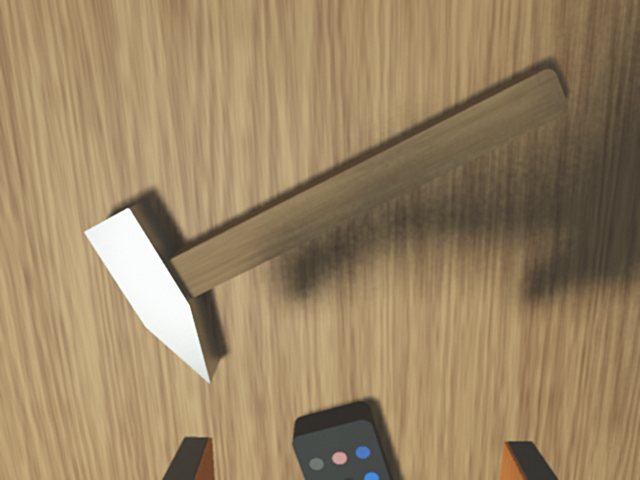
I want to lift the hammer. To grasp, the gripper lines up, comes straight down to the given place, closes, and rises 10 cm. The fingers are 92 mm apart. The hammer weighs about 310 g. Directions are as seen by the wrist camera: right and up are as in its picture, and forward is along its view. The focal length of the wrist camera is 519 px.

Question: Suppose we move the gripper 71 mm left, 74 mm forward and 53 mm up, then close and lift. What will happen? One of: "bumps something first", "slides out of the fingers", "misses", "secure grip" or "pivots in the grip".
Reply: secure grip
